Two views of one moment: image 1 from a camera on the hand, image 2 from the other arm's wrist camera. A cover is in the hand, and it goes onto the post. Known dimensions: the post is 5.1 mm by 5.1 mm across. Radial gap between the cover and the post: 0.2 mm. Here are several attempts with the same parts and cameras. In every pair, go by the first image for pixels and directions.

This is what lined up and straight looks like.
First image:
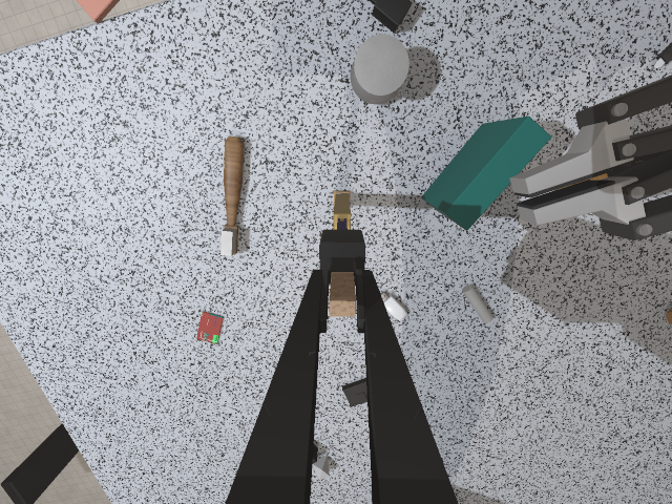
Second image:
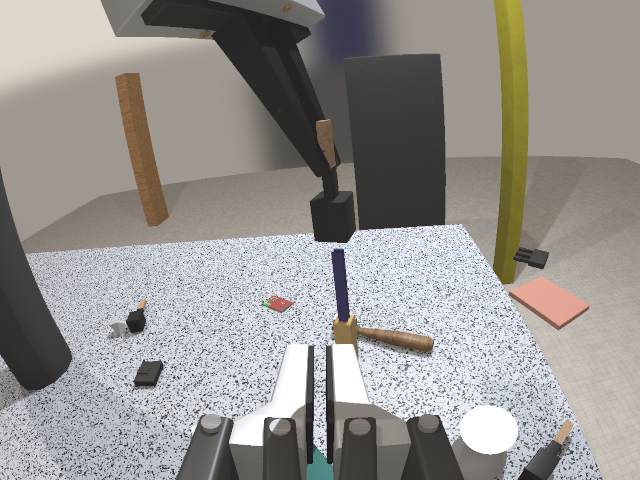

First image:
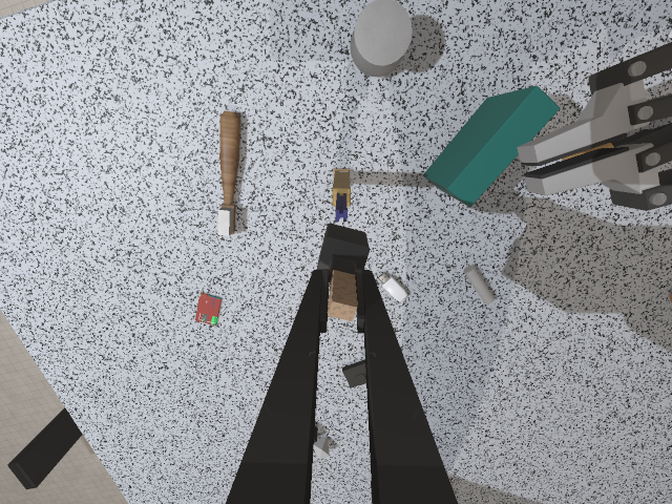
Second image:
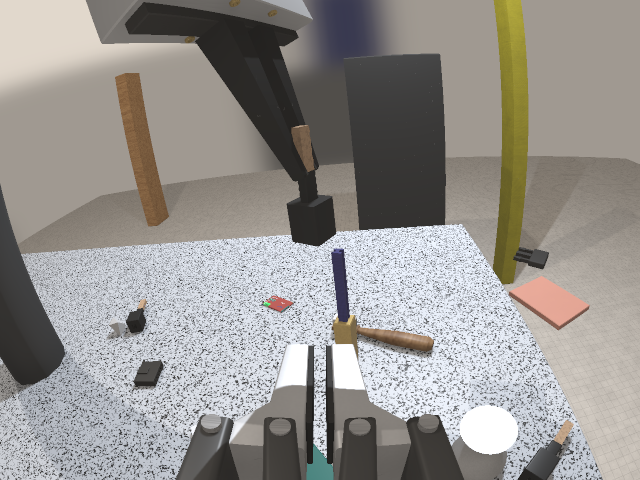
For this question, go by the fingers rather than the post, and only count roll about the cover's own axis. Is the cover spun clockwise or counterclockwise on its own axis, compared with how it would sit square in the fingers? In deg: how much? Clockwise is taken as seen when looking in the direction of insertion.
14 degrees clockwise
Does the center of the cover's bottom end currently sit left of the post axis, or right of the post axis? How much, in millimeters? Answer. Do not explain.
0.4 mm right
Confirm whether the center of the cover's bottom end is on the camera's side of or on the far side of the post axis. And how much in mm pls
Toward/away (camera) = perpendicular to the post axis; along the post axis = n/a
11.4 mm to the far side
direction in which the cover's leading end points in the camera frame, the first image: [0.02, -0.33, 0.94]

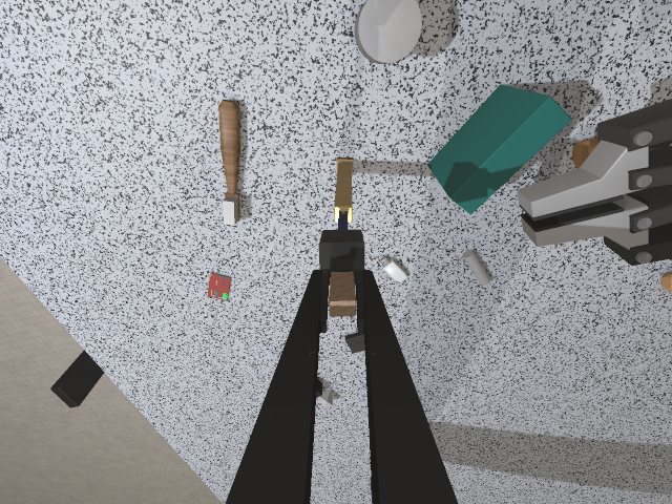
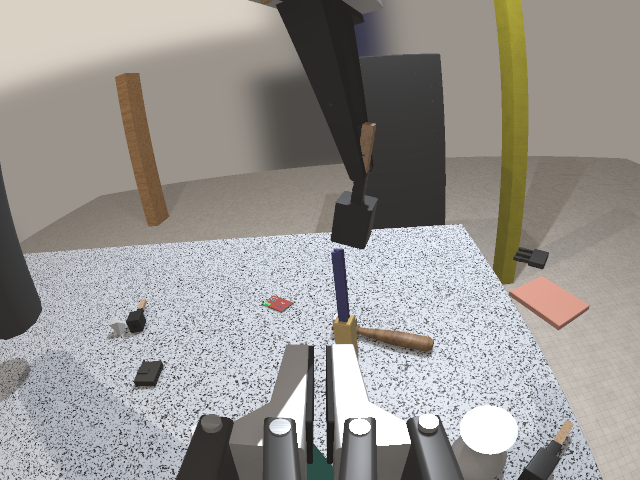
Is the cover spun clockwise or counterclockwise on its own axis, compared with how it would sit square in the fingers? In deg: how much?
2 degrees counterclockwise
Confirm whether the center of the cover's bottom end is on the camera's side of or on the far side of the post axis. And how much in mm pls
7.7 mm to the camera's side
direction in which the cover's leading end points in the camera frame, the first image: [0.02, -0.30, 0.95]

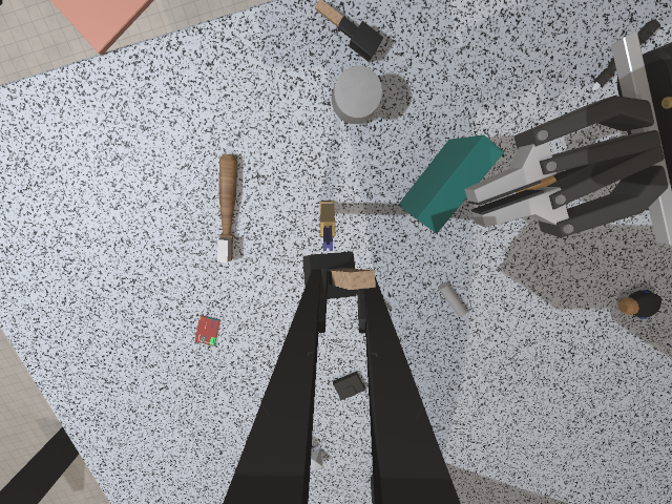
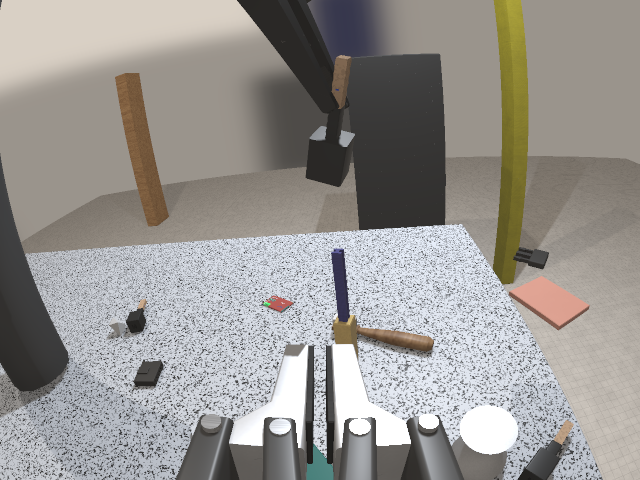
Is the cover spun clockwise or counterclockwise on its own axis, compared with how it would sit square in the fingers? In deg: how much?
5 degrees counterclockwise
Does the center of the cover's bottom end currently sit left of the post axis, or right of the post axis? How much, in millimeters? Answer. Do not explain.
2.2 mm left
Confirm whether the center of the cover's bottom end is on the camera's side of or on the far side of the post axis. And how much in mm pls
1.8 mm to the far side
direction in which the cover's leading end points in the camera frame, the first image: [-0.22, 0.04, 0.97]
